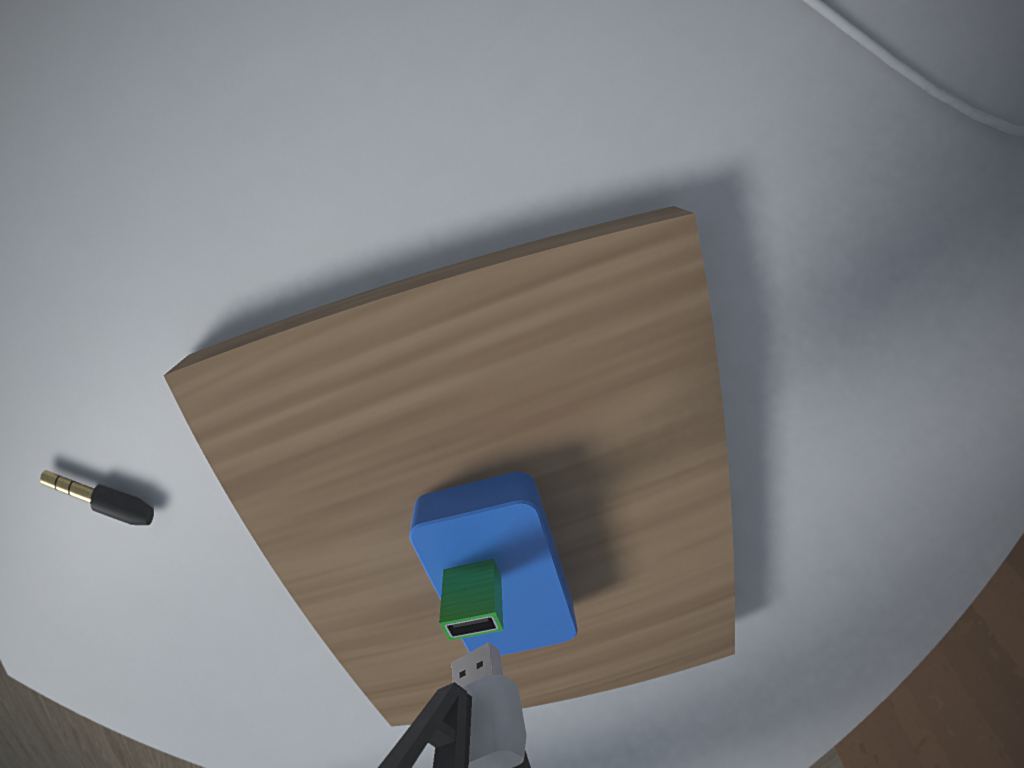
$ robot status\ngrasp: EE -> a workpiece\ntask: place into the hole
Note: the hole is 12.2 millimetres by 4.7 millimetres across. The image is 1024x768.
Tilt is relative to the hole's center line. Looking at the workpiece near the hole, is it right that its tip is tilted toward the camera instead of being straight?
No

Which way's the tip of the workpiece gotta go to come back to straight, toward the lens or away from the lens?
Toward

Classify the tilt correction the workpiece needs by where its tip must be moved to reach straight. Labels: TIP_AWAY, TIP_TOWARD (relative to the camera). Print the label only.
TIP_TOWARD

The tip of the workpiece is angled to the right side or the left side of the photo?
It is angled to the left side.

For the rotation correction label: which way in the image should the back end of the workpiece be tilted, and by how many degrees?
Left, 4°

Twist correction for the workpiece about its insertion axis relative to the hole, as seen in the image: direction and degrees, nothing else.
clockwise 21°

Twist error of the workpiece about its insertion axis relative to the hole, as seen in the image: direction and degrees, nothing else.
counterclockwise 21°

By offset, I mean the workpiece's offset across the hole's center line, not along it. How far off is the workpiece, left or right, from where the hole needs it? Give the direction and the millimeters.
1 mm right
